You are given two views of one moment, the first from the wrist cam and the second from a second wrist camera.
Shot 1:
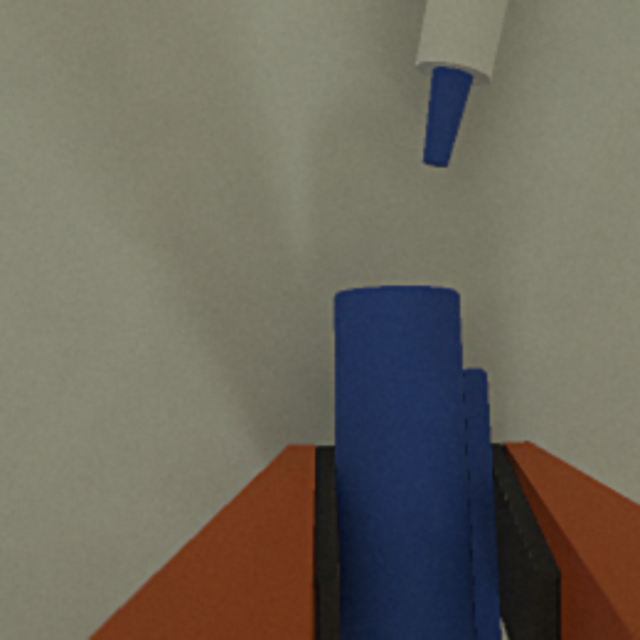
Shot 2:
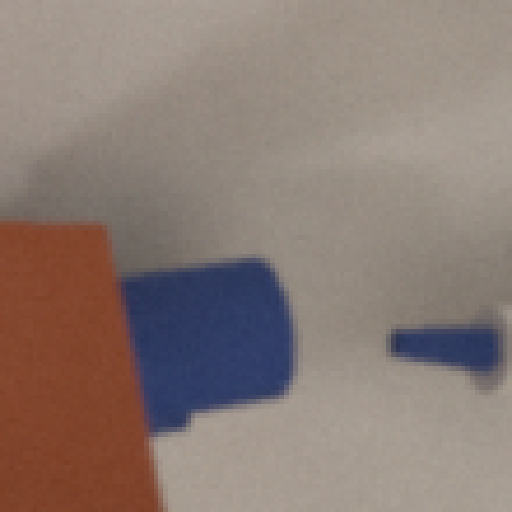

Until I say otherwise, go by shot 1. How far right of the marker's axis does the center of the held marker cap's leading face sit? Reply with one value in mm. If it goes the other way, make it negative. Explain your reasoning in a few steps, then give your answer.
Leading end at (396, 292), marker at (435, 164)
Gap along the axis ≈ 14.8 mm
Pushed straight on, it lands at (423, 159)
Its miss has a component of 12.7 px left
Scale that way ≈ 8.97 px/mm
Offset = 12.7 / 8.97 = 1.4 mm
Answer: -1.4
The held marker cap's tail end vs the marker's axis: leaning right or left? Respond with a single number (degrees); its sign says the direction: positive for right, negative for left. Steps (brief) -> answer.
Leading end at (396, 292)
30 mm back along its center line: (405, 606)
If it were straight, that would be at (336, 595)
The difference has a component of 69.2 px right
At about 10.23 px/mm, that's 69.2 / 10.23 = 6.8 mm
Its tail end leans asin(6.8 / 30) = 13° that way, so its leading end points left
Answer: 13
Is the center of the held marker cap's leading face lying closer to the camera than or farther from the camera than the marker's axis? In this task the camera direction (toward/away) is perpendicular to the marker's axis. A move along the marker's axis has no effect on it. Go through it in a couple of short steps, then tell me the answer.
Shot 1: leading end at (396, 292), marker at (435, 164)
Shot 2: leading end at (268, 327), marker at (395, 342)
Let g be the gap along the axis, d the offset away from shot 1's camera, and s the offset to the right in shot 1
s ≈ -1.4 mm
In shot 1 it looks 14.3 mm out along the axis: 0.98 g + 0.18 d = 14.3
In shot 2 it looks -0.6 mm across the axis (down is positive): -0.46 d + 0.89 s = -0.6
Solving: g = 14.8 mm, d = -1.4 mm
Answer: Closer
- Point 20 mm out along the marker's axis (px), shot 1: (399, 345)
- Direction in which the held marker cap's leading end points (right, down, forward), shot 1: [-0.01, -0.94, 0.34]
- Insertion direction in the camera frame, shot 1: [0.21, -0.94, 0.27]
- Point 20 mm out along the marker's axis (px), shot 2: (209, 328)
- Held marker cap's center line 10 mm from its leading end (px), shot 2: (169, 344)
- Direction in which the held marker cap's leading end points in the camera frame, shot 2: [0.95, -0.13, 0.30]
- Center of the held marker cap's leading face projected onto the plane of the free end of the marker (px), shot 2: (405, 337)
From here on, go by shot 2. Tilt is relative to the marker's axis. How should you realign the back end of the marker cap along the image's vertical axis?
Tilt it up
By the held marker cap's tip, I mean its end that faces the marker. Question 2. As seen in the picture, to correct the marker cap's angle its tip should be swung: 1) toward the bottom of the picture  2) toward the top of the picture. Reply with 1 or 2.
1
